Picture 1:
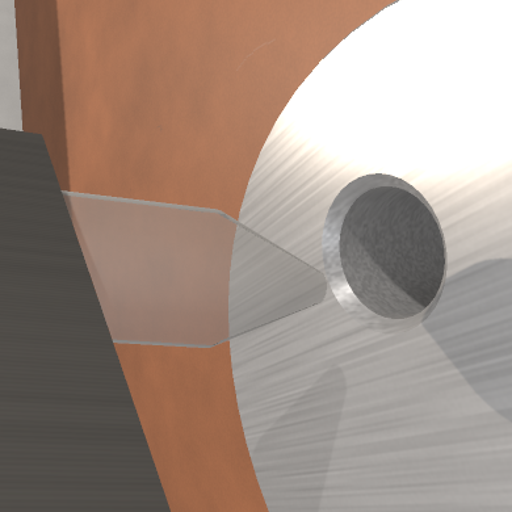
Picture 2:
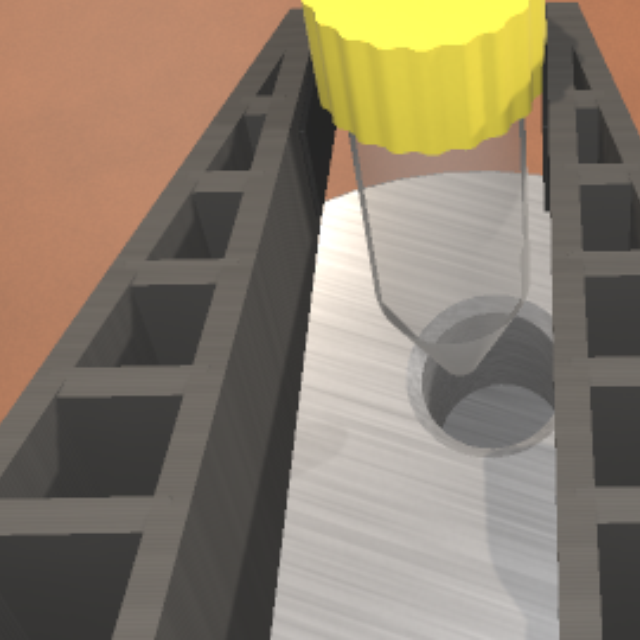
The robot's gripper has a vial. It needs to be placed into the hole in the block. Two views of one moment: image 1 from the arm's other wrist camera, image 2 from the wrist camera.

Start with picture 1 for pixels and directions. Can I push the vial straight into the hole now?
No. Tilt the vial's rear end 10 degrees down in the image and 6 degrees closer to the camera, pivoting on its tip. Move the vial 4 mm up in the image and 1 mm closer to the camera. Then push it straight in.
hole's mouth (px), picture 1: [376, 253]
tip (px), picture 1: [317, 287]
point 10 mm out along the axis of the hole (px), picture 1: [324, 257]
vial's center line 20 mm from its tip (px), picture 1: [191, 276]
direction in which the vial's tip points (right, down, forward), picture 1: [0.96, 0.11, 0.25]
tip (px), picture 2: [460, 360]
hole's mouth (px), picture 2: [491, 373]
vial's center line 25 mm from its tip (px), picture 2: [448, 240]
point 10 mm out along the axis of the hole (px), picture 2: [487, 344]
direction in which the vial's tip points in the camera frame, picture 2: [0.01, 0.73, 0.68]
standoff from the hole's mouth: 11 mm
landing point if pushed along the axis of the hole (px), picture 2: [466, 391]
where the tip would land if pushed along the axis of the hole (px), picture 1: [374, 281]
